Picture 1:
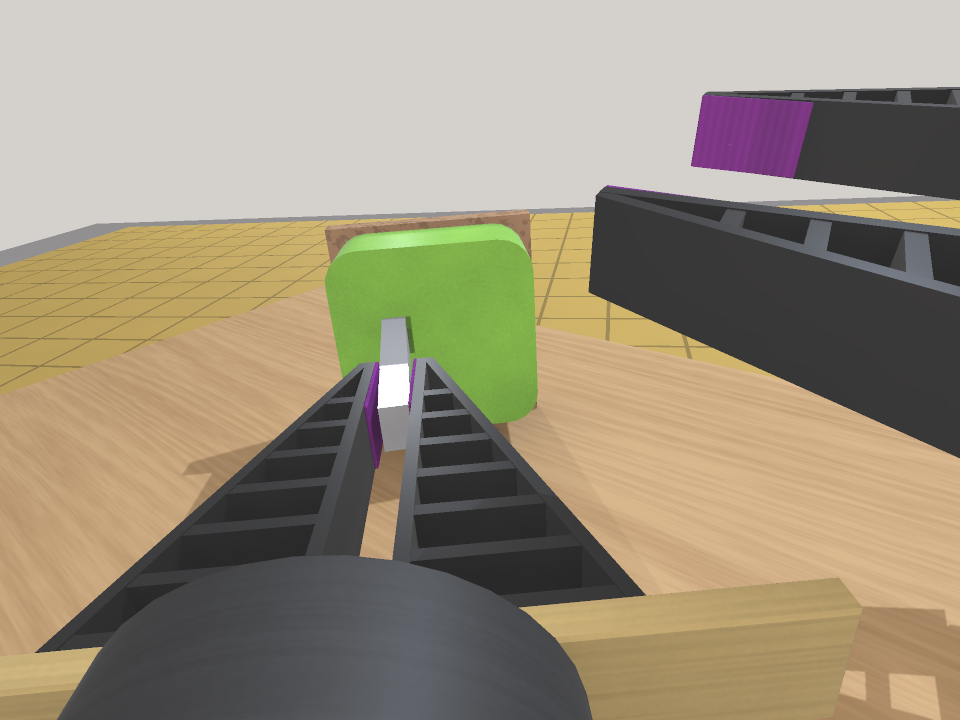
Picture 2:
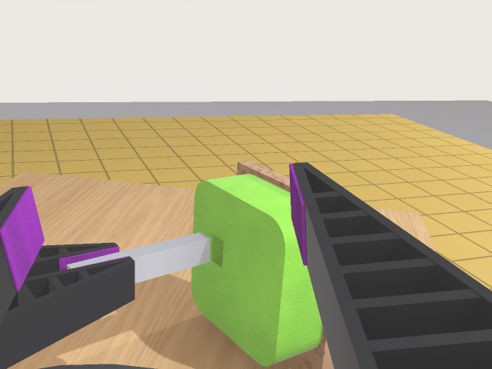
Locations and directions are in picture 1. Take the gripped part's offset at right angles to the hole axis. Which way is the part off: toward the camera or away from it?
Toward the camera, 3 mm.
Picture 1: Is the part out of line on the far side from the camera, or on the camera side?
On the camera side, 3 mm.
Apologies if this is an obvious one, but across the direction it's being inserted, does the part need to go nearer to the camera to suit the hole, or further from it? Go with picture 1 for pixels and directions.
further
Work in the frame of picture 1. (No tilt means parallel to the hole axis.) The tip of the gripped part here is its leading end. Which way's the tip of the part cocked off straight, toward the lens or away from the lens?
Away
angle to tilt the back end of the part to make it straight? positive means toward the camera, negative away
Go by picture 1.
-2°
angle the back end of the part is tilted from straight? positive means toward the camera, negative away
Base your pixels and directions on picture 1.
+2°
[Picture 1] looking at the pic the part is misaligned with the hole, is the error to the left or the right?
to the left
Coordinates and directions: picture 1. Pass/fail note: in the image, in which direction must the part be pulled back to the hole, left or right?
Right
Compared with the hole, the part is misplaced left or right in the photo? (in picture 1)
Left
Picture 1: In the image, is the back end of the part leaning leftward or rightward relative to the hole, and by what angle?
Rightward, 4°
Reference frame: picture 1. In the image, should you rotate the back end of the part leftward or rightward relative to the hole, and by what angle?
Leftward, 4°
